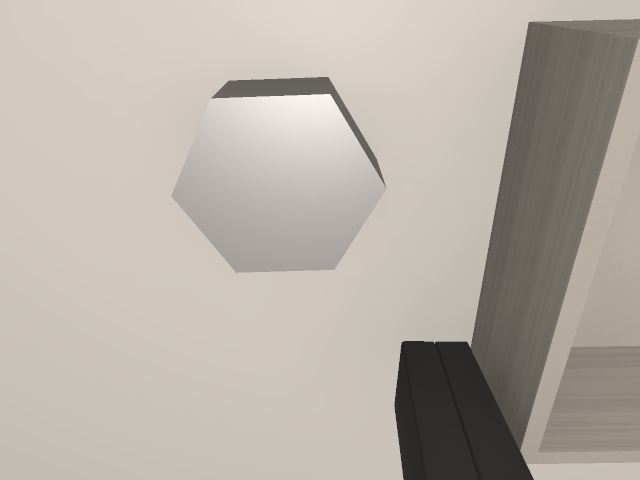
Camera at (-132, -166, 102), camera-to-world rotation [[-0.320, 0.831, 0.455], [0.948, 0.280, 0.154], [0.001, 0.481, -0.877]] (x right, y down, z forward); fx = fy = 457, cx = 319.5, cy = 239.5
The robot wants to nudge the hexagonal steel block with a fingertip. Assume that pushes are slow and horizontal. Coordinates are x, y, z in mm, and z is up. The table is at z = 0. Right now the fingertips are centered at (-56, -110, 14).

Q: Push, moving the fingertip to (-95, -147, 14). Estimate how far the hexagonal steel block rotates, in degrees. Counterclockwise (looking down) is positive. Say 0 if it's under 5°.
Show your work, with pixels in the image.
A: The push goes from (429, 375) to (350, 211).
In the image, it goes mostly up.
The center of mass is at (281, 175). Projected to the push's height, it's at (280, 183).
The push's line passes right of the center of mass.
Pushing up, right of the center of mass, turns it counterclockwise.
Answer: 26

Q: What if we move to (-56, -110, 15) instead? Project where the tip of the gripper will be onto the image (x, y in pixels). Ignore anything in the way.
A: (430, 379)

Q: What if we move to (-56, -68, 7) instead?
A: (557, 393)

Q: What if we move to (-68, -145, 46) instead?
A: (319, 418)
